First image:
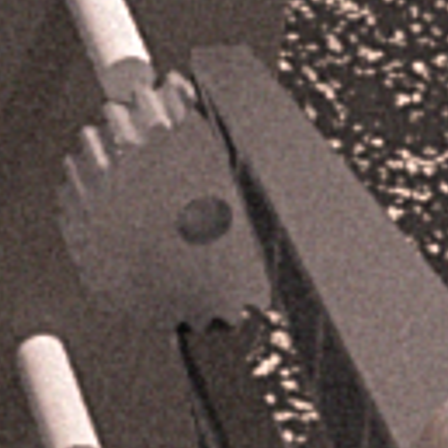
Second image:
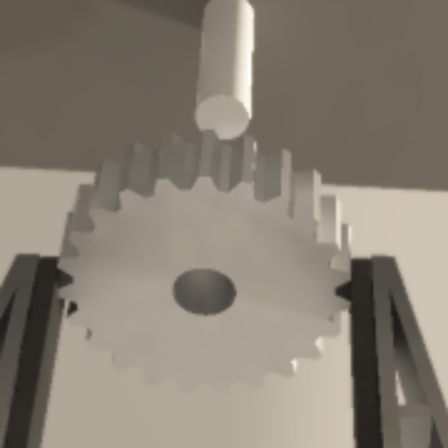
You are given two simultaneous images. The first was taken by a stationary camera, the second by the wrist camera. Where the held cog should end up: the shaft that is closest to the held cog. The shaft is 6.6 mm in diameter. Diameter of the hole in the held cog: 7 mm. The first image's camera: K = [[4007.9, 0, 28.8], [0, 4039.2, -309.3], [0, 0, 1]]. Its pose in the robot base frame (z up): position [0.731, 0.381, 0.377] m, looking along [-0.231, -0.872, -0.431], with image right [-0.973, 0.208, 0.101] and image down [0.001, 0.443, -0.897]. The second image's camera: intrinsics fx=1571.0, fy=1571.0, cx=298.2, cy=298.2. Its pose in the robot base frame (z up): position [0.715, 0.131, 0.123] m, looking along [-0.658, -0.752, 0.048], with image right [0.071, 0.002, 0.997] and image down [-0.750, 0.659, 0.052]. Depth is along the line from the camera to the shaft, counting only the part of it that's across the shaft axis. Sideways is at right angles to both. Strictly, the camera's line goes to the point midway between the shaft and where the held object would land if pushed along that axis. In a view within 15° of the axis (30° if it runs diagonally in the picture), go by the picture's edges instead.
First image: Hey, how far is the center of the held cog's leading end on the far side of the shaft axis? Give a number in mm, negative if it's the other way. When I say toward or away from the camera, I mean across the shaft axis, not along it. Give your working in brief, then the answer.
The first image: leading end at (185, 182), shaft at (128, 78)
The second image: leading end at (208, 244), shaft at (222, 117)
Let g be the gap along the axis, d the offset away from the first image's camera, and s the offset to the right in the first image
s ≈ 1.4 mm
In the first image it looks 13.9 mm out along the axis: 0.57 g + 0.82 d = 13.9
In the second image it looks -0.7 mm across the axis (right is positive): -0.89 d + 0.46 s = -0.7
Solving: g = 22.2 mm, d = 1.5 mm
Answer: 1.5
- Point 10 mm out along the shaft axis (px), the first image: (147, 122)
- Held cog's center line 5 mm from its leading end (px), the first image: (197, 206)
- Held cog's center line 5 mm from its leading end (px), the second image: (205, 273)
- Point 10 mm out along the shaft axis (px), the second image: (219, 166)
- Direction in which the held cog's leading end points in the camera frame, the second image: [0.02, -0.68, 0.73]
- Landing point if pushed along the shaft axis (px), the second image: (215, 130)
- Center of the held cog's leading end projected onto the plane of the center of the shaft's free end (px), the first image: (142, 83)
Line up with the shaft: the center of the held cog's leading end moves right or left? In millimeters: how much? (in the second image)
0.7 mm right
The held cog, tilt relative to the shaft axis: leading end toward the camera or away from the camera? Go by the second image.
Toward
